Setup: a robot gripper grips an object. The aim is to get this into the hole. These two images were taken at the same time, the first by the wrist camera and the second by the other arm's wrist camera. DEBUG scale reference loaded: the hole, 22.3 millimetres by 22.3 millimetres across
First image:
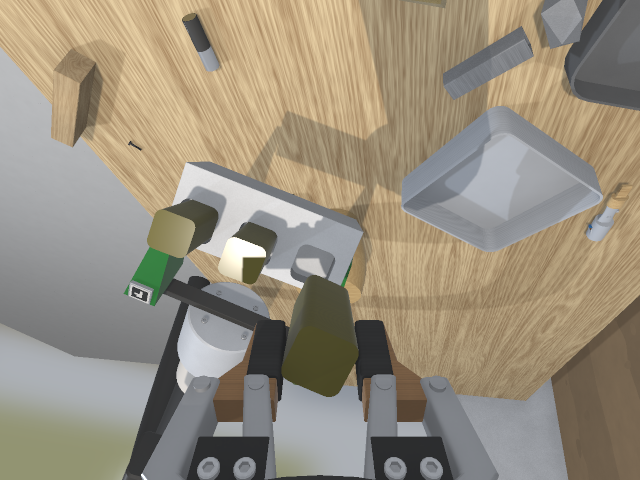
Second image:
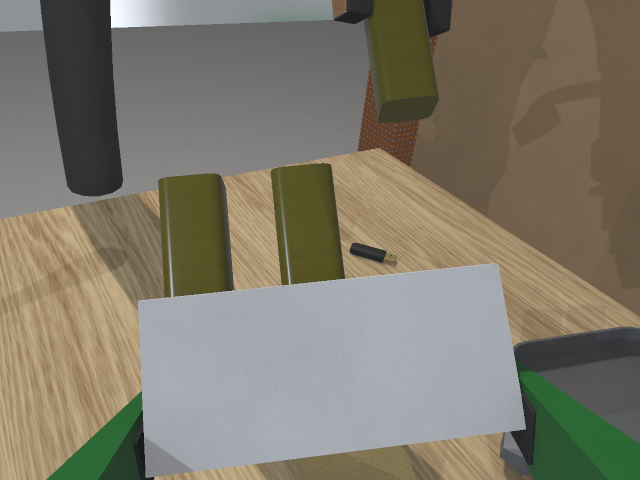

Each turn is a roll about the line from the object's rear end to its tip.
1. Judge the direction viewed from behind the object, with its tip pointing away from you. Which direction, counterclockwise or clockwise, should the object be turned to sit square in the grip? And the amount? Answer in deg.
25° counterclockwise
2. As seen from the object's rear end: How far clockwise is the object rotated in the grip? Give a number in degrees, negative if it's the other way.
25
